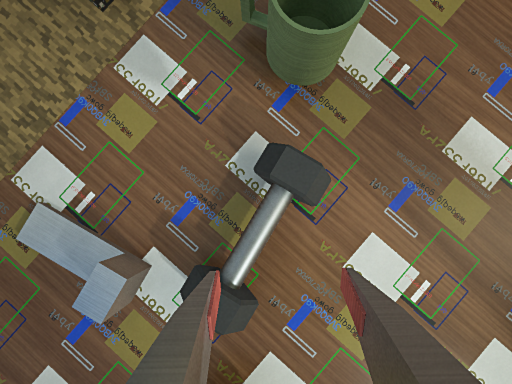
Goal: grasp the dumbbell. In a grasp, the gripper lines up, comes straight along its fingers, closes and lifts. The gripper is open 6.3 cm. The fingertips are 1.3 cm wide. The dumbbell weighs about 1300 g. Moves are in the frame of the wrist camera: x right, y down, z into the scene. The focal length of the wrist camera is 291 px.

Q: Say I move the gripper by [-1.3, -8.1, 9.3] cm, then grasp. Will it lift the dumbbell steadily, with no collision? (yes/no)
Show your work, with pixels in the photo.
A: Open fingertips: [218, 150] and [293, 148]
Their height above the table: 6.1 cm
Way in: a finger hits the dumbbell at [295, 156].
Answer: no

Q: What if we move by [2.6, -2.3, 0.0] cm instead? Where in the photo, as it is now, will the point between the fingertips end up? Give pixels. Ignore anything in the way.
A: [330, 235]

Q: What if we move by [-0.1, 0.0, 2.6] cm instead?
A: [274, 266]

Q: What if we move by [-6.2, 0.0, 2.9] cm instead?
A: [176, 265]

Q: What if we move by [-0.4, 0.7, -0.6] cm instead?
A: [272, 296]

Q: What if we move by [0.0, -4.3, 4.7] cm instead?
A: [274, 195]

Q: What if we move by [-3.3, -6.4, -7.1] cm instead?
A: [184, 126]

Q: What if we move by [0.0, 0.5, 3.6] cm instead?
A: [275, 269]

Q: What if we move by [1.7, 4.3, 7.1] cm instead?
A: [295, 307]
